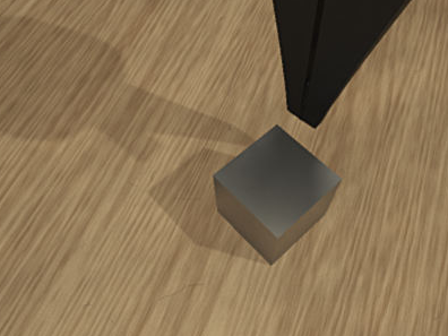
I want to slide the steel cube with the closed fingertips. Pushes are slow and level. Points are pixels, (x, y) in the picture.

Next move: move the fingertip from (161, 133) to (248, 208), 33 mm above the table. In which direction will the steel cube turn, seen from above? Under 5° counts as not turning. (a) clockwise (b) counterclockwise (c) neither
b
